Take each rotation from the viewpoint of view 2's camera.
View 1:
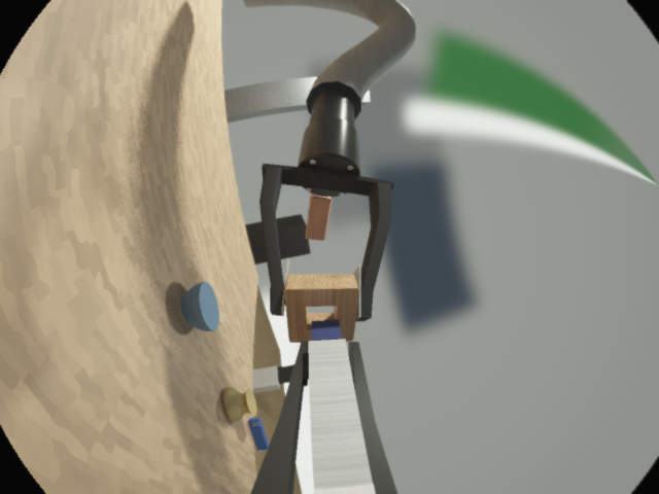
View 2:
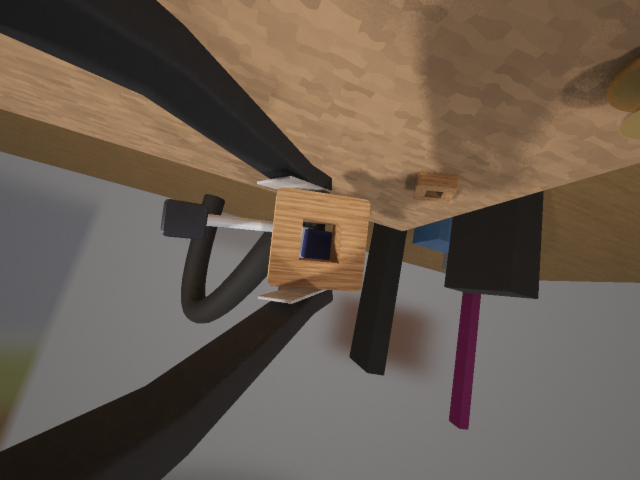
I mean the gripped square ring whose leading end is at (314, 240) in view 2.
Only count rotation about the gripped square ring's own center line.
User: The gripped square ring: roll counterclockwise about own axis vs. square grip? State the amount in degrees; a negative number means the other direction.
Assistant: -6.6
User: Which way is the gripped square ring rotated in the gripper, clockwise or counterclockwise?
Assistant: clockwise
